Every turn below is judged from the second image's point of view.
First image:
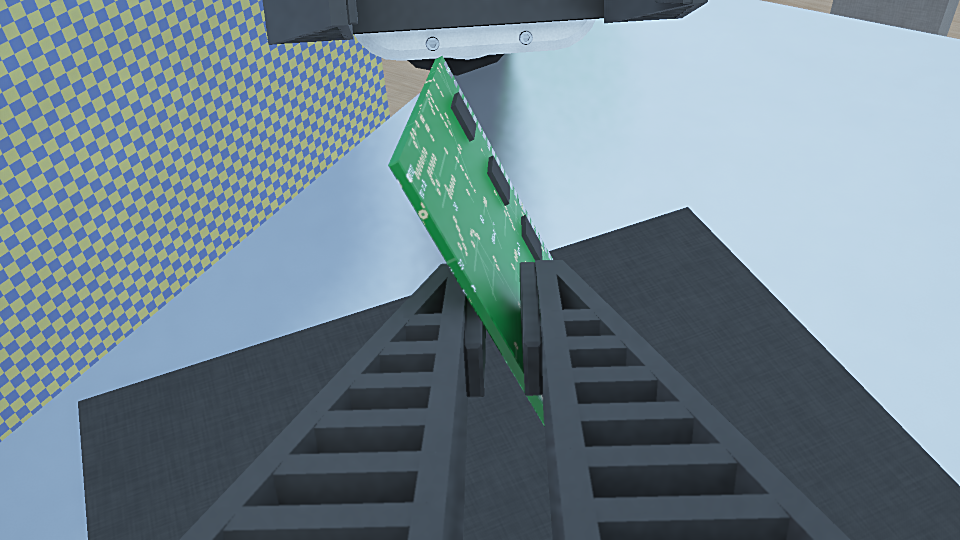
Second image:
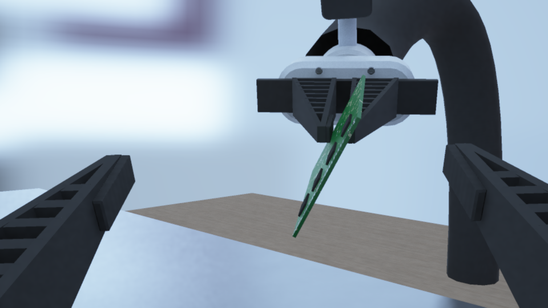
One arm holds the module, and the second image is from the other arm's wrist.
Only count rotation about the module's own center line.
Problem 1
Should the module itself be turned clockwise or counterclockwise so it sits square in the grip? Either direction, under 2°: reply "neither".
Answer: counterclockwise
